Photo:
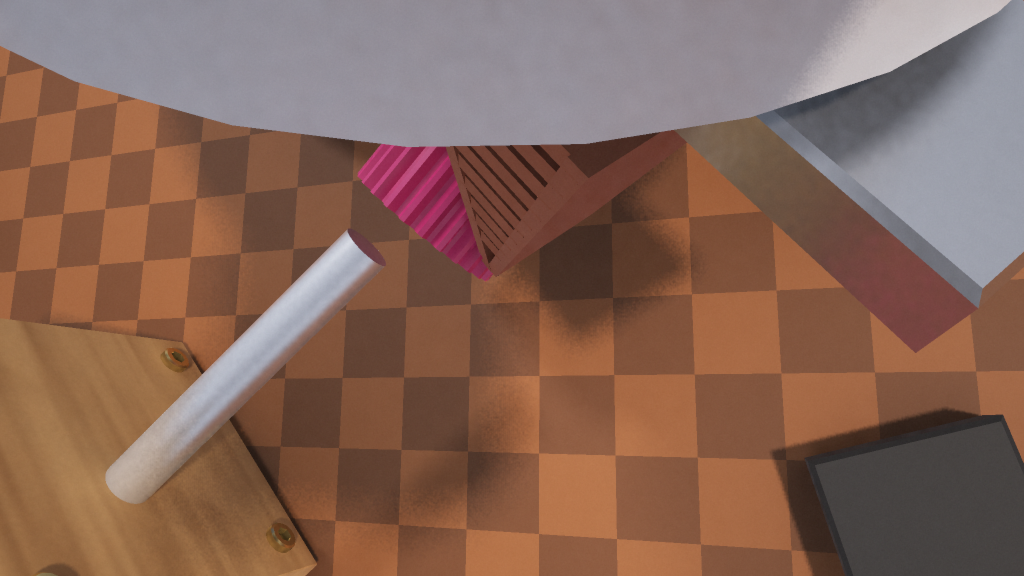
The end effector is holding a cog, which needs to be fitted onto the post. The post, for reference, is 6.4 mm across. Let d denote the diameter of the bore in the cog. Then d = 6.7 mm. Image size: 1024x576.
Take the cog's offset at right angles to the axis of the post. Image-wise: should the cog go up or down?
Up

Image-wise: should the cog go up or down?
Up

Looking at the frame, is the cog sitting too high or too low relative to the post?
Too low

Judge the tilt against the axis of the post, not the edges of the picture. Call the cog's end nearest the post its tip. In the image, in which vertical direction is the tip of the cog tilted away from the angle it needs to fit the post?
Down

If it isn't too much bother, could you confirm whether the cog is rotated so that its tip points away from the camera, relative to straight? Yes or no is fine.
No

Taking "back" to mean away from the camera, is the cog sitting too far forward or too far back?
too far back

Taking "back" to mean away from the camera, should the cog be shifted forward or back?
forward

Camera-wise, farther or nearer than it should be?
Farther
